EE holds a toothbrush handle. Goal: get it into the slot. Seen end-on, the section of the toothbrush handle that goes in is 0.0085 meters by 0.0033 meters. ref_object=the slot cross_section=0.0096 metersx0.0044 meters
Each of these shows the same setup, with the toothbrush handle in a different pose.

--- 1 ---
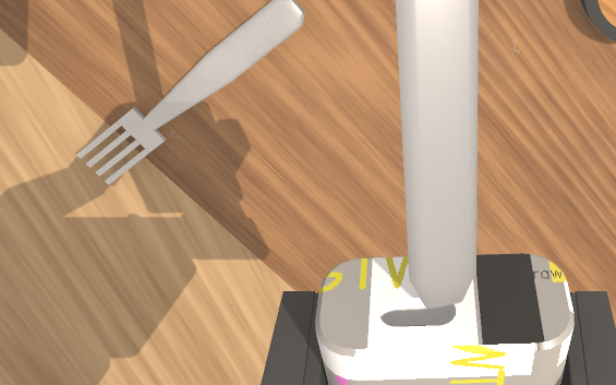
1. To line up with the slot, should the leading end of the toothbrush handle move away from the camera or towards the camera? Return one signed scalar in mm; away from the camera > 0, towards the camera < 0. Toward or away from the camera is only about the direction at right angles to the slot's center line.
-0.5
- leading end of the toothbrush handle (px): [443, 301]
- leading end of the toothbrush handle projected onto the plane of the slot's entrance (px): [443, 307]
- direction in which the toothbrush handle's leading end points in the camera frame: [0.02, 0.88, 0.47]

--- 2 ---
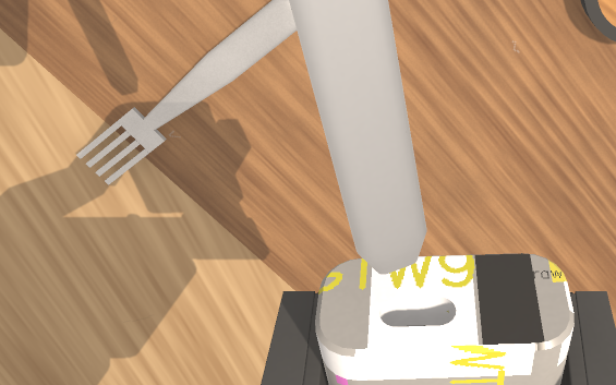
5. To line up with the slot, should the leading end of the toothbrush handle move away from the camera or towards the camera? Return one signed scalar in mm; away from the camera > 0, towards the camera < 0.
-1.3
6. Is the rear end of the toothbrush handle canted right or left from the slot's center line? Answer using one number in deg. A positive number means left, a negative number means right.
+5
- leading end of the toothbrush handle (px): [397, 263]
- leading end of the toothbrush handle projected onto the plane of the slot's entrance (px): [400, 304]
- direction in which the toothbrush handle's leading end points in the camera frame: [0.11, 0.76, 0.64]

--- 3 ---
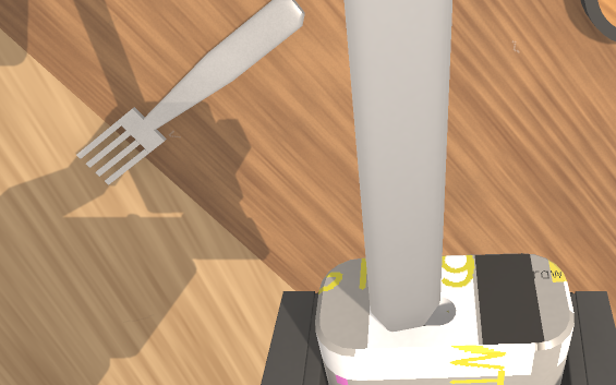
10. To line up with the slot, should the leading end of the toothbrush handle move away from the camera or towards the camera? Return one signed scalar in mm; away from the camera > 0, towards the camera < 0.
+1.8
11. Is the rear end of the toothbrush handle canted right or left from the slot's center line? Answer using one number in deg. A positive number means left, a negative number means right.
-2
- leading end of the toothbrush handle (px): [405, 322]
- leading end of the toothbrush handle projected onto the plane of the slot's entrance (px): [405, 324]
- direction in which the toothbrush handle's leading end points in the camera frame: [-0.03, 0.70, 0.71]

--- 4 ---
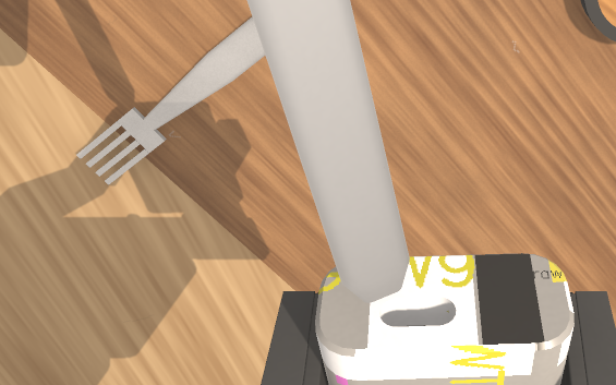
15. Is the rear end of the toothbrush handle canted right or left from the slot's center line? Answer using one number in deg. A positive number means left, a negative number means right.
+7
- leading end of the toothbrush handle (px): [382, 292]
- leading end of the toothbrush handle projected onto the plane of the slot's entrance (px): [384, 312]
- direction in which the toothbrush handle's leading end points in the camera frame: [0.13, 0.76, 0.64]

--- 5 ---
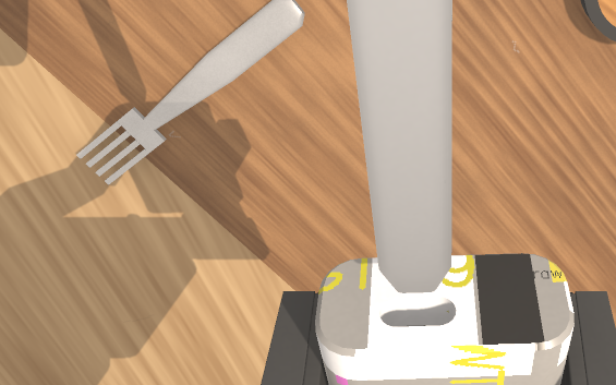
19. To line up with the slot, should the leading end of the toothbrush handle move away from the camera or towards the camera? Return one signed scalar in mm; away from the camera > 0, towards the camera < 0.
0.0
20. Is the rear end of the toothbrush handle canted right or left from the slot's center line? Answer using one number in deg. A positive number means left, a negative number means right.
0
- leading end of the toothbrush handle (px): [416, 286]
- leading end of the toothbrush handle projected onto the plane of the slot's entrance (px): [417, 311]
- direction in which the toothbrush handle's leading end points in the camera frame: [0.01, 0.70, 0.71]

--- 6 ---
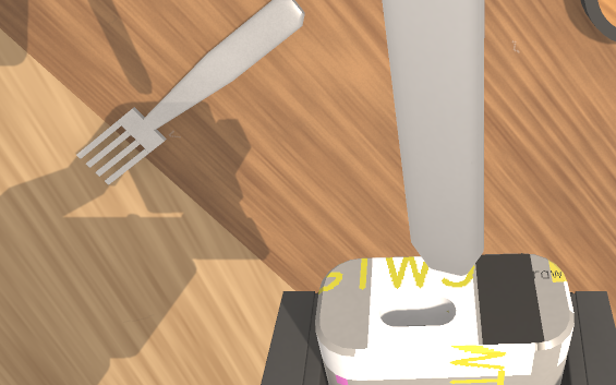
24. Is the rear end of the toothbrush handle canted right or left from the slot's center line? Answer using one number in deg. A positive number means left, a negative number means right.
+2
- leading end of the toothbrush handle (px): [448, 266]
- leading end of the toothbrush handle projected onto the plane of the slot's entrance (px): [448, 310]
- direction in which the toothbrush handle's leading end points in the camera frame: [0.04, 0.69, 0.72]

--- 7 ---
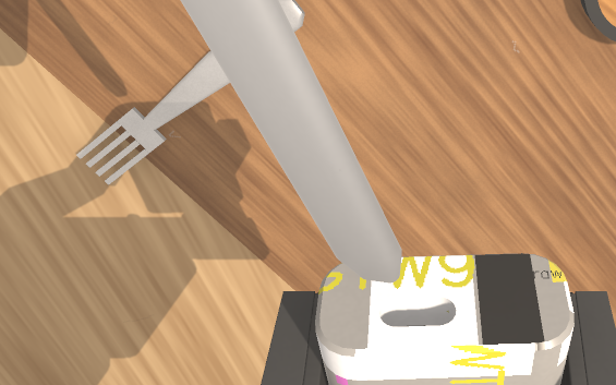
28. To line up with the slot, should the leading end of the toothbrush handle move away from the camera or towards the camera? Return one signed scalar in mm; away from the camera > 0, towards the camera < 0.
0.0
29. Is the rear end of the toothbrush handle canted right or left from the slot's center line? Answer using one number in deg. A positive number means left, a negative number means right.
+16
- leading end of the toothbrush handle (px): [380, 274]
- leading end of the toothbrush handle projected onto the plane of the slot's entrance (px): [385, 314]
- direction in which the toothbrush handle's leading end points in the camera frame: [0.28, 0.69, 0.67]

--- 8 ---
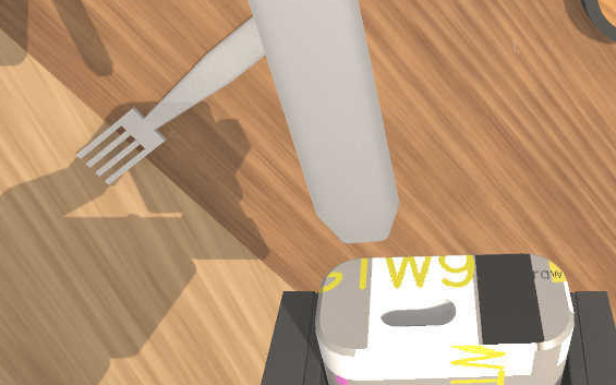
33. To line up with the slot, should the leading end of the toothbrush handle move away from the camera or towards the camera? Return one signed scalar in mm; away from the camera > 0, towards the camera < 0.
+2.3
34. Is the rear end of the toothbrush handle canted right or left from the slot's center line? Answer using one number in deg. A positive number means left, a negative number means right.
+5
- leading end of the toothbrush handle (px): [365, 235]
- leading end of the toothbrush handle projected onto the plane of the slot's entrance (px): [377, 331]
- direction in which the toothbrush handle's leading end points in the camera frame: [0.11, 0.75, 0.66]
